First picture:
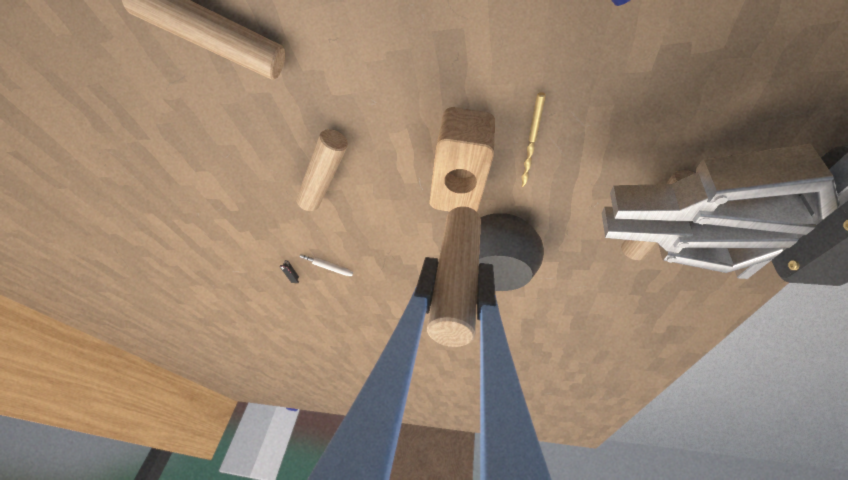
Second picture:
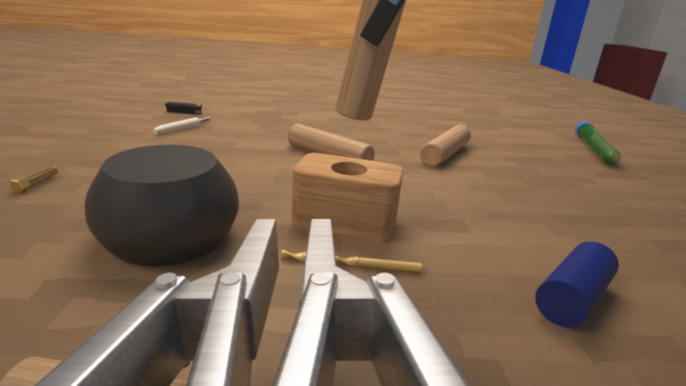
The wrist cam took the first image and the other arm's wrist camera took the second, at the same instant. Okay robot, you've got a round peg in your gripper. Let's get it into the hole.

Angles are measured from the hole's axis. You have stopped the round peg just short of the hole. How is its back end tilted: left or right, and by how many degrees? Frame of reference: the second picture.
Right, 10.5°
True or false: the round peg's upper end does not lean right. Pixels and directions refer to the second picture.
false
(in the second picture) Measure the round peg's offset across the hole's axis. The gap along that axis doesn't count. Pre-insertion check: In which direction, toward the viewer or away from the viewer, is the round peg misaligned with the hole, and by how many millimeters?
Toward the viewer, 4 mm
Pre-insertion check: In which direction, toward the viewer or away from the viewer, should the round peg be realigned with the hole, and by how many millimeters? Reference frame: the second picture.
Away from the viewer, 4 mm
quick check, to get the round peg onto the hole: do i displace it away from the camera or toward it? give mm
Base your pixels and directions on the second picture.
away from the camera, 4 mm
